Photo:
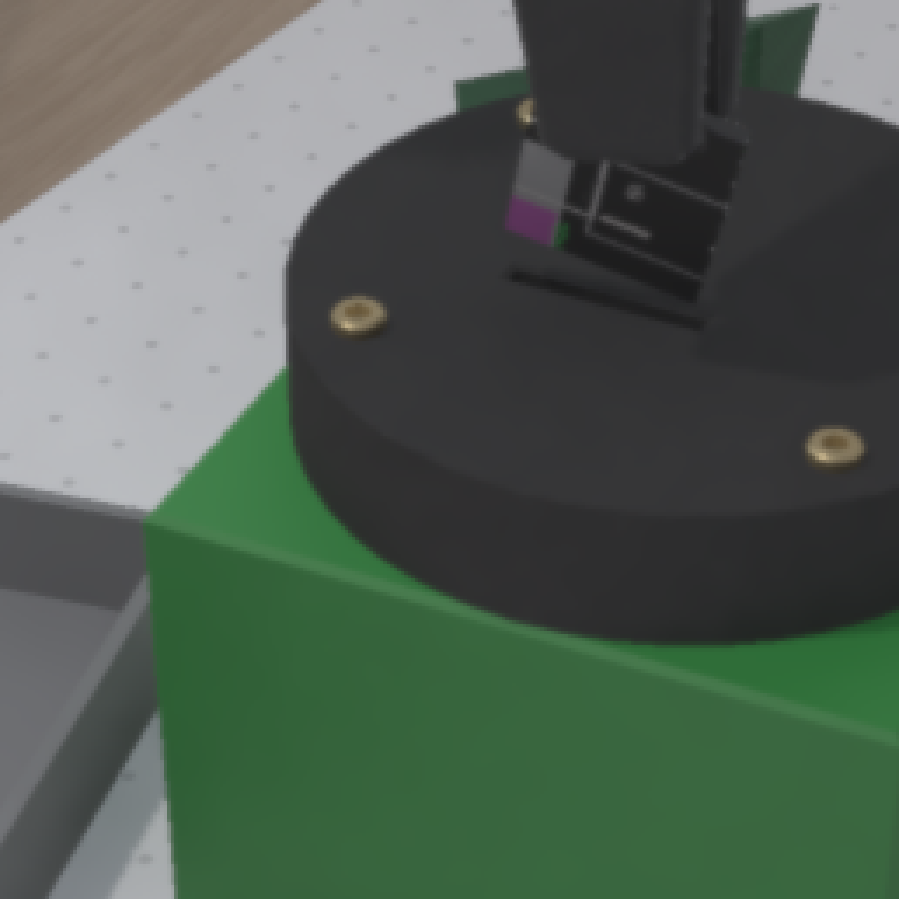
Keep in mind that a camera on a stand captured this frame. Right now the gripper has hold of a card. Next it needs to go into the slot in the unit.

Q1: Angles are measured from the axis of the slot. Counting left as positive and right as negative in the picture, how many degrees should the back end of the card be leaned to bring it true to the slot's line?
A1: 8°
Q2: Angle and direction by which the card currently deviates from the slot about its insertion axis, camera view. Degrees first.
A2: 6° counterclockwise
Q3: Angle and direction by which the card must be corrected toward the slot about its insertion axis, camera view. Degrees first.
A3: 6° clockwise
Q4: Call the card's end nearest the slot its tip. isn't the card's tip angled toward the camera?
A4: no
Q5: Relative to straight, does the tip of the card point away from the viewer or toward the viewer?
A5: away
